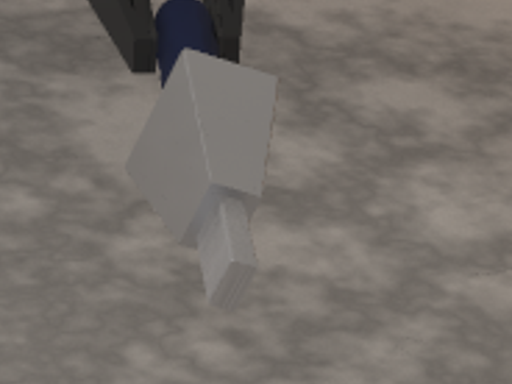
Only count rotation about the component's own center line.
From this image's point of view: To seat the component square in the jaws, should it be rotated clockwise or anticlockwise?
anticlockwise
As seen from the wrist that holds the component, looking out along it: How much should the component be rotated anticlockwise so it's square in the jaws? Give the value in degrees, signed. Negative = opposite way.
-21
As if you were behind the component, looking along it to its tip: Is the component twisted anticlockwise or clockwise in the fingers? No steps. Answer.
anticlockwise
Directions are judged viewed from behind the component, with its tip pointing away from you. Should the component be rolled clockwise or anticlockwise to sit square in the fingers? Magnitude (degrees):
21° clockwise
